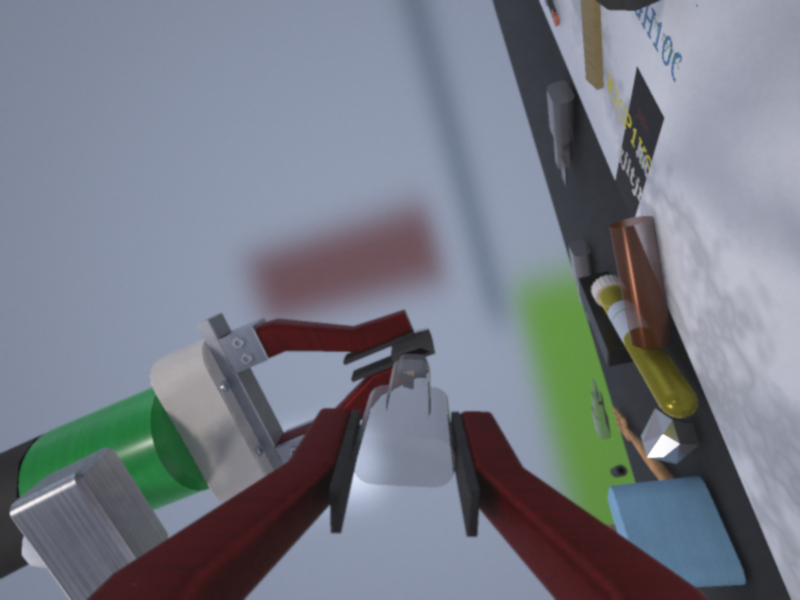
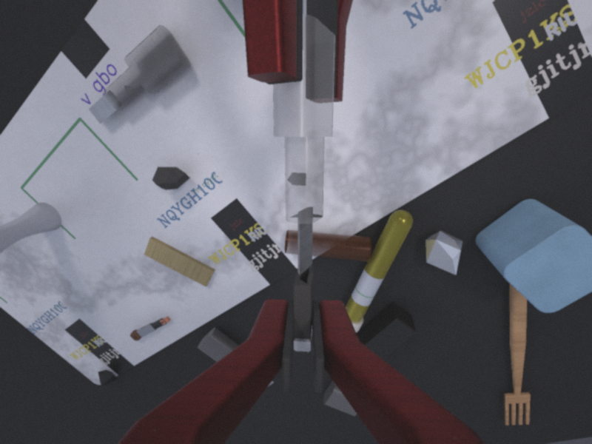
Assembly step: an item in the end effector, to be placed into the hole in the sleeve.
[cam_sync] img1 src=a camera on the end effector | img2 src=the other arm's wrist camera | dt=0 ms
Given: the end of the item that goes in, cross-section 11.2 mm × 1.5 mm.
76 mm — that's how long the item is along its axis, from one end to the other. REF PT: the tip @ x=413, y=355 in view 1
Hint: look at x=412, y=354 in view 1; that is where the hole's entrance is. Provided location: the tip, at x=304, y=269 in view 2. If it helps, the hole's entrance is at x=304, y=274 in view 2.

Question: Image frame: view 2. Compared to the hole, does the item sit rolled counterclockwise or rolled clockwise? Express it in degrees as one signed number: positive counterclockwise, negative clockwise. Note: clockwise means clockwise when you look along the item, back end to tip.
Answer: -20

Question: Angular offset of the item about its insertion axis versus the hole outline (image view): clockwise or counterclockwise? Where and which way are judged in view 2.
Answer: clockwise

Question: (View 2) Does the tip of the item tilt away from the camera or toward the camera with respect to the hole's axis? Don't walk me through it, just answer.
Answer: Away

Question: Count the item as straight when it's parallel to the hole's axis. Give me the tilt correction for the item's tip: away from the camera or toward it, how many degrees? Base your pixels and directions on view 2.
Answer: Toward the camera, 2°
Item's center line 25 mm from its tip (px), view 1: x=410, y=379
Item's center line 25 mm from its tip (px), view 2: x=304, y=200
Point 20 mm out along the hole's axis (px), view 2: x=304, y=220
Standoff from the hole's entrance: 2 mm
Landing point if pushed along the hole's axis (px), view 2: x=304, y=274
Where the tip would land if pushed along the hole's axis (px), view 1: x=412, y=354

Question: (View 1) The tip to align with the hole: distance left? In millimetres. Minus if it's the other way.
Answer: 0
